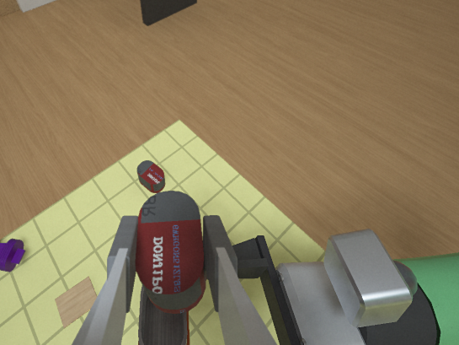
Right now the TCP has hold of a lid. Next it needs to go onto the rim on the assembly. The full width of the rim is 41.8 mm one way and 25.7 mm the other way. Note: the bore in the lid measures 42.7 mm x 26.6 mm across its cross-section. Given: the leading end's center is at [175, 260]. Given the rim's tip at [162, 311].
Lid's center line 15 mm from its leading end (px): [172, 248]
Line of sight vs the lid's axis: 20.7 degrees
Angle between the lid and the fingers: 49.7 degrees
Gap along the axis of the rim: 26.1 mm
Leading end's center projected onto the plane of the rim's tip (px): [175, 279]
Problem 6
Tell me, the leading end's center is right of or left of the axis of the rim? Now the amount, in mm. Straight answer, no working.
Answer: Right, 8.6 mm
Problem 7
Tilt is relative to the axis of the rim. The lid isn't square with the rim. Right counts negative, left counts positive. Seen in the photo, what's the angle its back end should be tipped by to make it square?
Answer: -5.3°
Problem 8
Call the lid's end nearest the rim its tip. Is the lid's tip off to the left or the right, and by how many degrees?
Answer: The right, 5.3°
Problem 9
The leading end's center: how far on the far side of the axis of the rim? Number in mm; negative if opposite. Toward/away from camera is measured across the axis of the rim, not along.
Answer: +15.3
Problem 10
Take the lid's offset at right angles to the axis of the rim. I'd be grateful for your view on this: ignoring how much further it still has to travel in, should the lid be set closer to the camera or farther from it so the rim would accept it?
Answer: closer
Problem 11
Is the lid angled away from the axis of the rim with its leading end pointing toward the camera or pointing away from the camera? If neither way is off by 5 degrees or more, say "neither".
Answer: neither
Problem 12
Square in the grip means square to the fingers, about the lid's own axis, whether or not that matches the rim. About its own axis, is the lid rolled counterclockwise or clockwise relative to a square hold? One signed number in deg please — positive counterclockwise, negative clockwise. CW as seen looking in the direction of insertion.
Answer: +0.1
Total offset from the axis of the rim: 17.6 mm
